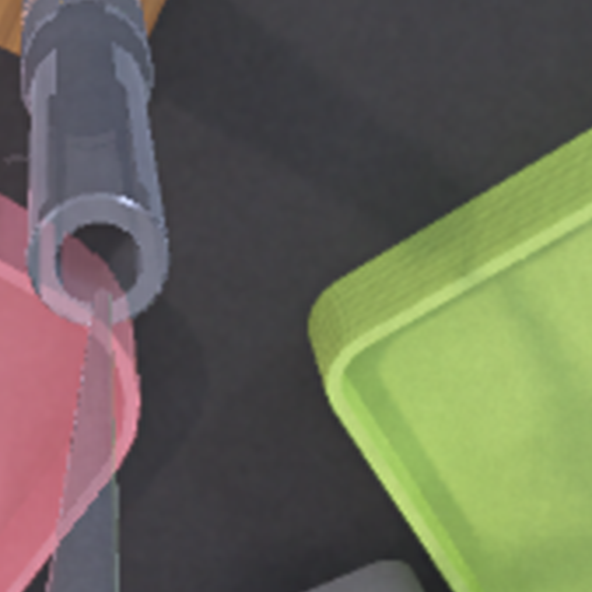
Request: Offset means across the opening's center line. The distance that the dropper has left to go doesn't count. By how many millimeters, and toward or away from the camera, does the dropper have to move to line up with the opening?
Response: 2.1 mm away from the camera.

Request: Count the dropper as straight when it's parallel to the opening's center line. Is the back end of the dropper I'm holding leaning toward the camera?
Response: No.

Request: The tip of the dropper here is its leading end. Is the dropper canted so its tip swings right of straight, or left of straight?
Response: Right
